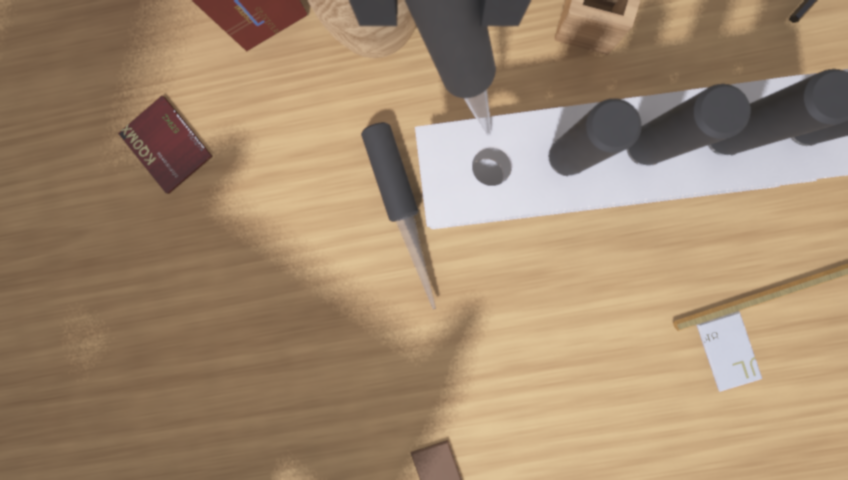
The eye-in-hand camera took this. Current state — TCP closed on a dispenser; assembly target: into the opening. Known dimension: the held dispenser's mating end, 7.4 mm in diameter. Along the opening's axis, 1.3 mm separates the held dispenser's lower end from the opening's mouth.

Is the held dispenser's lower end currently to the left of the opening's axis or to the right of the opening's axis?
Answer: left
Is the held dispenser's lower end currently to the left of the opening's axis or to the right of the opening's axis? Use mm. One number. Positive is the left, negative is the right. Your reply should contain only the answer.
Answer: 1
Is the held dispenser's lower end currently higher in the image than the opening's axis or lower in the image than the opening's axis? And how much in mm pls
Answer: higher, 10 mm
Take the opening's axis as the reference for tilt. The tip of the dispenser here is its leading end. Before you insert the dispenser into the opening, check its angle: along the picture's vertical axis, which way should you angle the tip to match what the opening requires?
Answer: Up
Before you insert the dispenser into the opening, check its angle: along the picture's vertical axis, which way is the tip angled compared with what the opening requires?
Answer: Down
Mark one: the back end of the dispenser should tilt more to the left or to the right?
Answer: right
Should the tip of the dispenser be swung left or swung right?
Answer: It should be swung left.
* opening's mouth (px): (492, 166)
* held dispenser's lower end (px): (488, 133)
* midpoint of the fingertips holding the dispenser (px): (438, 3)
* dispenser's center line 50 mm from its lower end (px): (457, 40)
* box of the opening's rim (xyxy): [471, 145, 512, 186]
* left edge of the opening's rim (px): (471, 166)
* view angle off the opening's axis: 11°
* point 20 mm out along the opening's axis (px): (499, 153)
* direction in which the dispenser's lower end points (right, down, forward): [0.25, 0.12, 0.96]
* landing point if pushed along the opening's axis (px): (488, 134)
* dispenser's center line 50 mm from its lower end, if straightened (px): (513, 69)
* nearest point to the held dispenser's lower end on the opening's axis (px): (492, 165)
